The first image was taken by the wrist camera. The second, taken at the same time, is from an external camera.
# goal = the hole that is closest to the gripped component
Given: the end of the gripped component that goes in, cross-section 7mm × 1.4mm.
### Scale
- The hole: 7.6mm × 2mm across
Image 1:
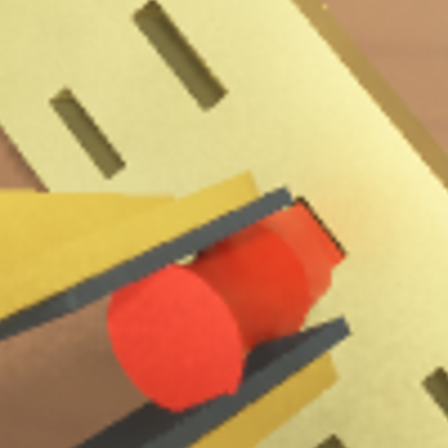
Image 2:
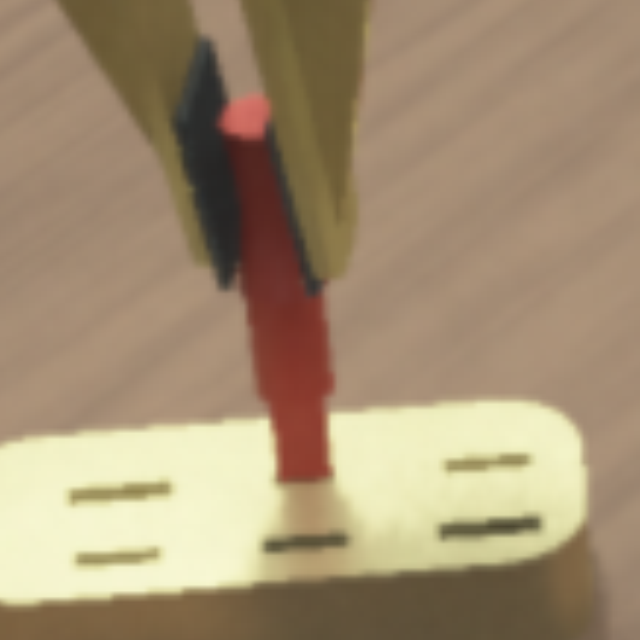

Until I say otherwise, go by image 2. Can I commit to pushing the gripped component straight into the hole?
Yes. It's lined up and straight, so guide it straight in.
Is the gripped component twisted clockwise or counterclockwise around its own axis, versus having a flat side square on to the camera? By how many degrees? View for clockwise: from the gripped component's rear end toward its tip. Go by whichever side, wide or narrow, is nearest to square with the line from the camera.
Unclear from this view: probably between 27° clockwise and 14° counterclockwise. I'd look again from closer, or from another side.
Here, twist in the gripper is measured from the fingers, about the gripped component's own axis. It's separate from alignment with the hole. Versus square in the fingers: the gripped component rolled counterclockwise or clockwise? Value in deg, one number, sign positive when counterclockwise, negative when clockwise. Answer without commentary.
16
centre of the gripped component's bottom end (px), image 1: (318, 233)
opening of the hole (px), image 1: (317, 230)
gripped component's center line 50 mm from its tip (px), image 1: (189, 327)
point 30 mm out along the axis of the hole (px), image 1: (249, 275)
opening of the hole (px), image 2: (303, 477)
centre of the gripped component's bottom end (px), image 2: (305, 477)
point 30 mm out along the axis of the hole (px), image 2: (278, 281)
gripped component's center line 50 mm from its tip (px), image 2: (266, 143)
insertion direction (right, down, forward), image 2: [0.05, 0.77, 0.64]
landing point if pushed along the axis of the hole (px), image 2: (305, 478)
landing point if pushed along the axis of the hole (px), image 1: (318, 233)
